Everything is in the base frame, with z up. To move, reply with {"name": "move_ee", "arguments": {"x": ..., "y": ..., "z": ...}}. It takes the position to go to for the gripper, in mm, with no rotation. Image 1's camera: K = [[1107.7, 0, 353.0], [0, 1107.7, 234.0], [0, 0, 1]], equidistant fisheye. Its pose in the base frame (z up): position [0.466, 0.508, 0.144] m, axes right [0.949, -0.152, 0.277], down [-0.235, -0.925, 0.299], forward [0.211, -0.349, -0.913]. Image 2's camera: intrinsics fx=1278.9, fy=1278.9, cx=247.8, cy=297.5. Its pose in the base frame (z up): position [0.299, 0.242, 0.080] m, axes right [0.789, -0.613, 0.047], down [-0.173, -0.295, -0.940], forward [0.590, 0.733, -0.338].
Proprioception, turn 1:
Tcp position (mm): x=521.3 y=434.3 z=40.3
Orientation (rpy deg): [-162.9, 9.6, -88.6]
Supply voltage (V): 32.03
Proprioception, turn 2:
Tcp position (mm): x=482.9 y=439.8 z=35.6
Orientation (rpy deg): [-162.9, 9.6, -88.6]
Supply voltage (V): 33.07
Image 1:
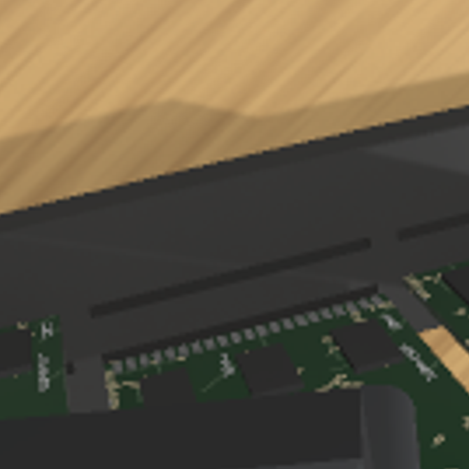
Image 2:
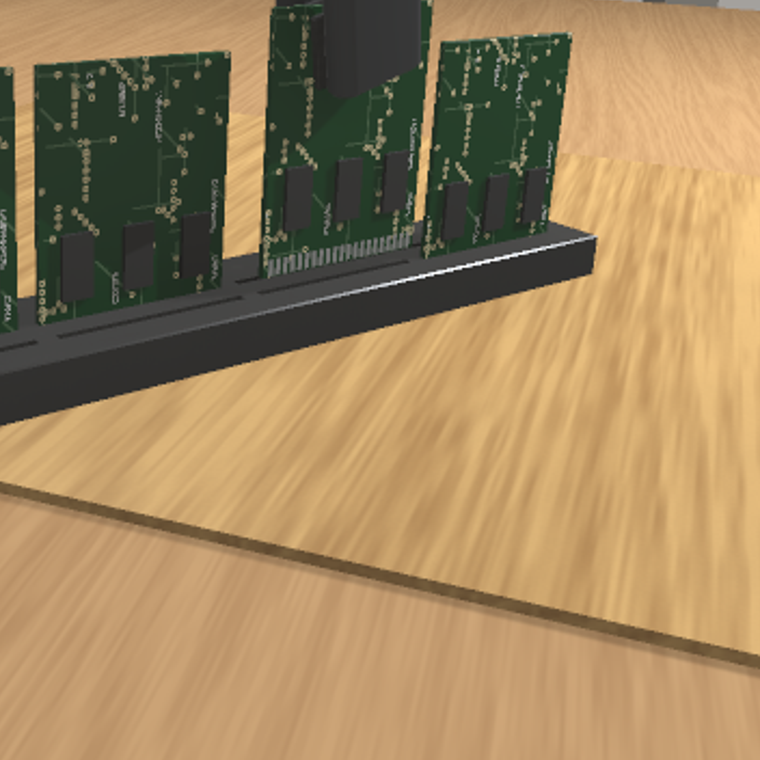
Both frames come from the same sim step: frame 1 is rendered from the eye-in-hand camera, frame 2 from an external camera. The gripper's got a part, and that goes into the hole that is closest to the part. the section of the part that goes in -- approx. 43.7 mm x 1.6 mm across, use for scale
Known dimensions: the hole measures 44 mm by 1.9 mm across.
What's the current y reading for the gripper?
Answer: 439.8 mm
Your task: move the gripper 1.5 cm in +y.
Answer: {"name": "move_ee", "arguments": {"x": 482.9, "y": 454.8, "z": 35.6}}
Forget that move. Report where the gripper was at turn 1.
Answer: x=521.3 y=434.3 z=40.3
